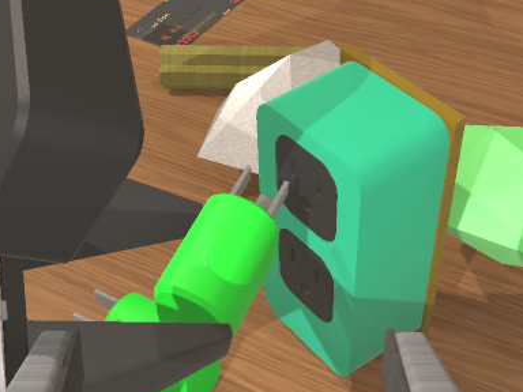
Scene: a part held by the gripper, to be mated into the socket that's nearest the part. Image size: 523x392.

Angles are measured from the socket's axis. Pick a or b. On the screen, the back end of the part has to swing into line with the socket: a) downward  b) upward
b
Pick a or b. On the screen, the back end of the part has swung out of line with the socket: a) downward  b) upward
a
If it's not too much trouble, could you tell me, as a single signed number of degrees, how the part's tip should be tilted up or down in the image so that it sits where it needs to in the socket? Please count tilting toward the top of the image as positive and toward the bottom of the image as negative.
-26.7°
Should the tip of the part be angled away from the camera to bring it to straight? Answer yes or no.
no
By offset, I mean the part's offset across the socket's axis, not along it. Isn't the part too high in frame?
Yes
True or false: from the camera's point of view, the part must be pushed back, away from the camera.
False
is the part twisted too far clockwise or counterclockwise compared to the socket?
clockwise
